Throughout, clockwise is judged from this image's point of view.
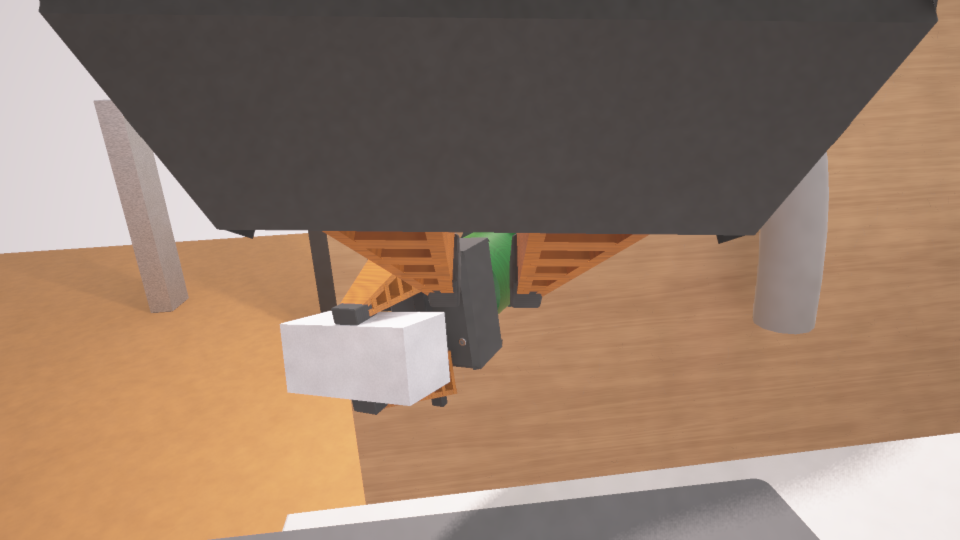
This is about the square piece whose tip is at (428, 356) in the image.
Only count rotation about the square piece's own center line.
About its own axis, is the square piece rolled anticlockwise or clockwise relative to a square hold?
clockwise
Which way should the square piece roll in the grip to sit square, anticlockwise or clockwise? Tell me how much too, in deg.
anticlockwise, 11°
